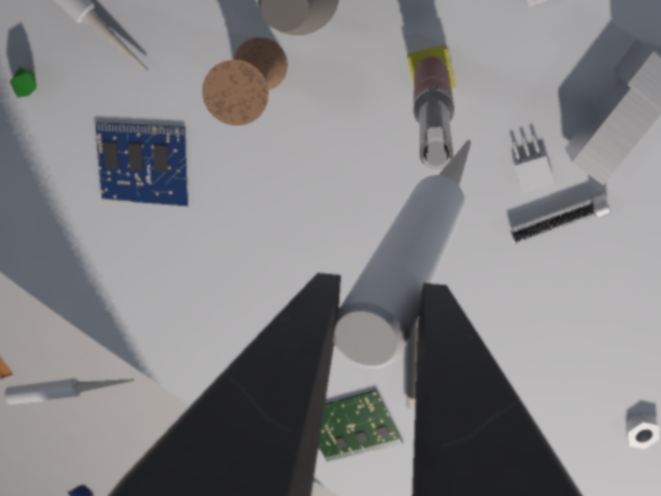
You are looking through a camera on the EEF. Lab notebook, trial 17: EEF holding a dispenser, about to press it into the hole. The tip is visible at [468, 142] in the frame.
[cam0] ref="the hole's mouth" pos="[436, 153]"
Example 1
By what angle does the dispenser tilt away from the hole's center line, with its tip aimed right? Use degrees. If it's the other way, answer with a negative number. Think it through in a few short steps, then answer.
Tip at [468, 142]
50 mm back along its center line: [432, 212]
If it were straight, that would be at [483, 220]
The difference has a component of 49.8 px left
At about 4.78 px/mm, that's 49.8 / 4.78 = 10.4 mm
Its rear end leans asin(10.4 / 50) = 12° that way, so its tip points right
Final answer: 12
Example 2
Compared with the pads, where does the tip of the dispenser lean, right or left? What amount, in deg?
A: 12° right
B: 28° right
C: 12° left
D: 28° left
A
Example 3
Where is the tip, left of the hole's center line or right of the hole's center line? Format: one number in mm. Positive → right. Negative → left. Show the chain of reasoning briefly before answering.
Tip at [468, 142], hole at [436, 153]
Gap along the axis ≈ 31.3 mm
Pushed straight in, it lands at [462, 109]
Its miss has a component of 31.4 px right
Scale that way ≈ 3.18 px/mm
Offset = 31.4 / 3.18 = 9.9 mm
Final answer: 9.9
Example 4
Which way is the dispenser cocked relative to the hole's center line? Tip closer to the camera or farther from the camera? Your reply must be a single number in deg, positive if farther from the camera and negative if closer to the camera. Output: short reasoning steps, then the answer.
Tip at [468, 142]
50 mm back along its center line: [432, 212]
If it were straight, that would be at [483, 220]
The difference has a component of 11.3 px closer to the camera
At about 4.34 px/mm, that's 11.3 / 4.34 = 2.6 mm
Its rear end leans asin(2.6 / 50) = 3° that way, so its tip points farther from the camera
Final answer: 3
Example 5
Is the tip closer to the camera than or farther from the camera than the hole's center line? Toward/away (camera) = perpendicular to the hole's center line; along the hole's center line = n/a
Closer
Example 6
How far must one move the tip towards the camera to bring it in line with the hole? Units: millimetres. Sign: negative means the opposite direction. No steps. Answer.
-13.6
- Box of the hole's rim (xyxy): [423, 141, 449, 165]
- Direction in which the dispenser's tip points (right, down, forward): [0.24, -0.42, 0.88]
